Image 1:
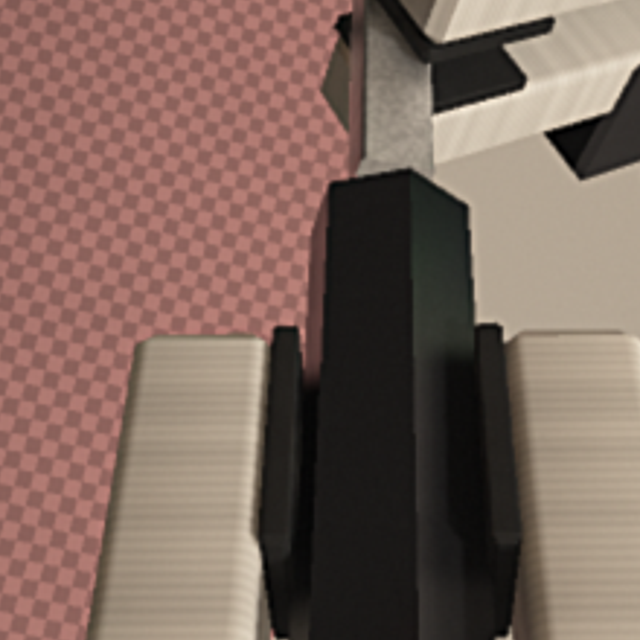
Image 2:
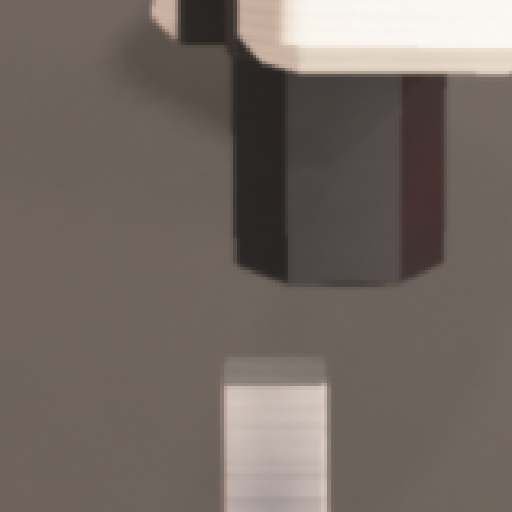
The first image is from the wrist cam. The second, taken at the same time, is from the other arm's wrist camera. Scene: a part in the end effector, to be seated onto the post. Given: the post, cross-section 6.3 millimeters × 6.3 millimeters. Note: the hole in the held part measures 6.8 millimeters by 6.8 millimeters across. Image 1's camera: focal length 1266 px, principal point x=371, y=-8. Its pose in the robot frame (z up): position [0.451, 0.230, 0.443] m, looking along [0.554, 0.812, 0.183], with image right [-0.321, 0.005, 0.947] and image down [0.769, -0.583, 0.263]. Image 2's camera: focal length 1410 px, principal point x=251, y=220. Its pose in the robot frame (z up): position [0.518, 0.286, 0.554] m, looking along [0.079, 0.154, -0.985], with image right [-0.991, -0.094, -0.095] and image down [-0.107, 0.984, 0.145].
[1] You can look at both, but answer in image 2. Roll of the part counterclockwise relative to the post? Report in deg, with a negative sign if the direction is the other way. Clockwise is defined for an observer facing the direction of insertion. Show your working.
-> Across its leading end, its midline runs from x=241, y=268 to x=437, y=266
Matched to the post, that would run from x=241, y=268 to x=437, y=266
So it's rolled about 0°
=> 0
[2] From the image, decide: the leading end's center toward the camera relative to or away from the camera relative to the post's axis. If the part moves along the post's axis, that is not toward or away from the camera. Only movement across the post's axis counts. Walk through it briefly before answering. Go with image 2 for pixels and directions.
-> Image 2: leading end at x=339, y=267, post at x=274, y=371
Image 1: leading end at x=388, y=215, post at x=389, y=187
Let g be the gap along the axis, d the offset away from image 2's camera, and s the offset to the right in image 2
s ≈ 4.0 mm
In image 2 it looks 6.4 mm out along the axis: 0.96 g + 0.28 d - 0.01 s = 6.4
In image 1 it looks -0.1 mm across the axis (right is positive): -0.96 d + 0.27 s = -0.1
Solving: g = 6.3 mm, d = 1.2 mm
=> Away
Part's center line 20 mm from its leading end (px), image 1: x=389, y=452
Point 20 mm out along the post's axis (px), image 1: x=390, y=400
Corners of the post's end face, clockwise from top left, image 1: x=362, y=157, x=435, y=170, x=415, y=215, x=345, y=204
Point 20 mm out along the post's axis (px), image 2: x=271, y=48
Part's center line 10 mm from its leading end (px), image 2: x=339, y=107
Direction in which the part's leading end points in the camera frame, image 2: [0.01, 0.98, 0.18]
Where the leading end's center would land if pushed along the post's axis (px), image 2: x=339, y=365
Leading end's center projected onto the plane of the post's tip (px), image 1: x=388, y=154
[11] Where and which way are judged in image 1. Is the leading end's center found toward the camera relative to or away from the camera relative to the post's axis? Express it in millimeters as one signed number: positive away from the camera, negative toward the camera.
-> -4.2
